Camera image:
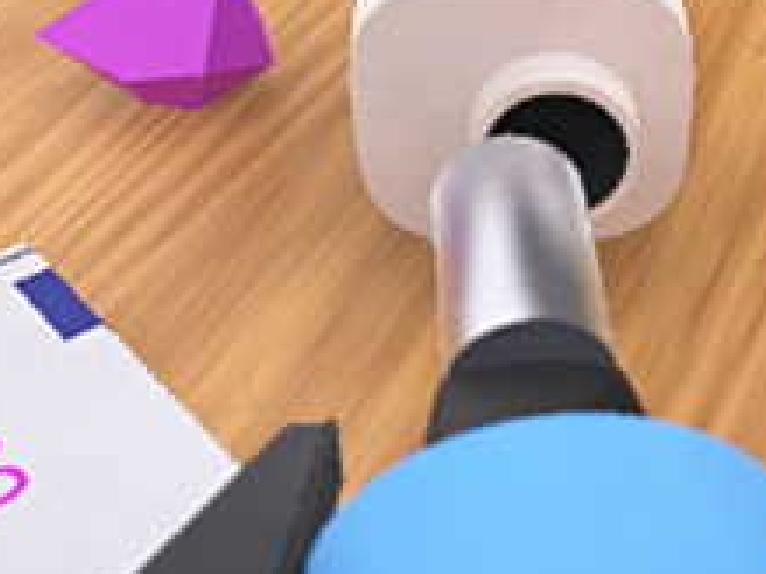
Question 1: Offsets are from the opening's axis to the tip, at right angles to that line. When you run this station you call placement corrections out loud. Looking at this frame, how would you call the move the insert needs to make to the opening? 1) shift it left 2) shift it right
2
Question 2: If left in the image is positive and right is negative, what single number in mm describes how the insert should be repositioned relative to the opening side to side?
-5 mm
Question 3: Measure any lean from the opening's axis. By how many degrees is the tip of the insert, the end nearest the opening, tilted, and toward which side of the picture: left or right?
4° to the left
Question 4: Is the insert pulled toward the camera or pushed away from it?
pulled
